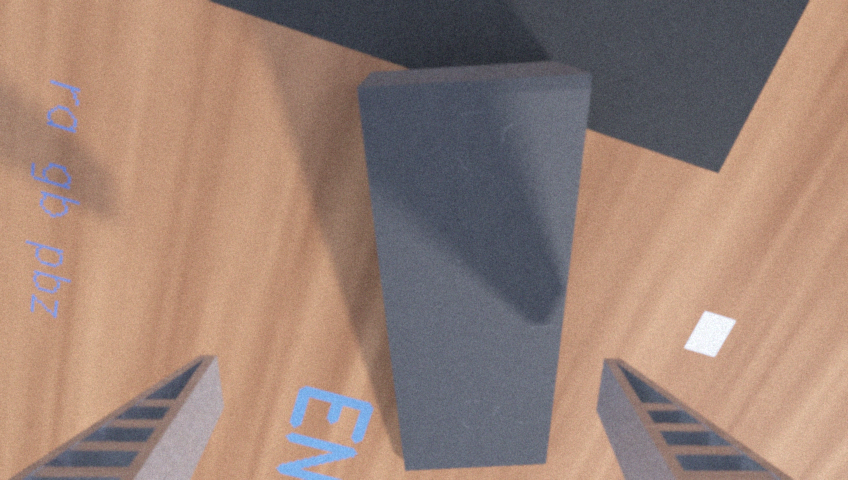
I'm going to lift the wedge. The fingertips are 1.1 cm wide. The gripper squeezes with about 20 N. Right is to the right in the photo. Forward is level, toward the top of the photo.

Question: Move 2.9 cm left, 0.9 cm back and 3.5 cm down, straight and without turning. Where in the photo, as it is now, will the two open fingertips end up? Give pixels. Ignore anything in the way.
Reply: [151, 326] and [428, 328]

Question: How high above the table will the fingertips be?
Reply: -1.1 cm

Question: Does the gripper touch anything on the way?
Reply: Yes.
